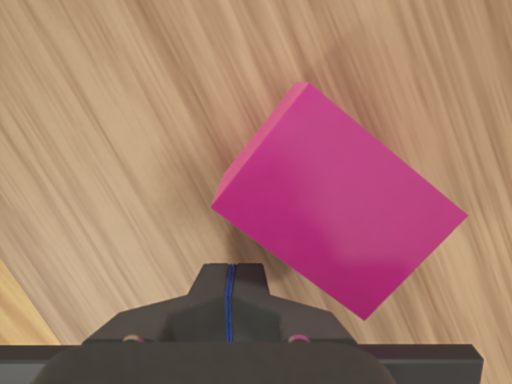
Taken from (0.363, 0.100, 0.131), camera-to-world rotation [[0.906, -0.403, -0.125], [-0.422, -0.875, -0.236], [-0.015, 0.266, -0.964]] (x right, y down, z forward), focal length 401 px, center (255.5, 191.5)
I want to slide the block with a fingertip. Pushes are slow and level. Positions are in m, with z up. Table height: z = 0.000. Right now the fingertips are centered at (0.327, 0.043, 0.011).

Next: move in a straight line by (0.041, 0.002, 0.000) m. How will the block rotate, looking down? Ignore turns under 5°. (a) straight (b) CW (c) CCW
c

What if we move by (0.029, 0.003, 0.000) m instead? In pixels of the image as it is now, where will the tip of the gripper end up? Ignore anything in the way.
(312, 248)
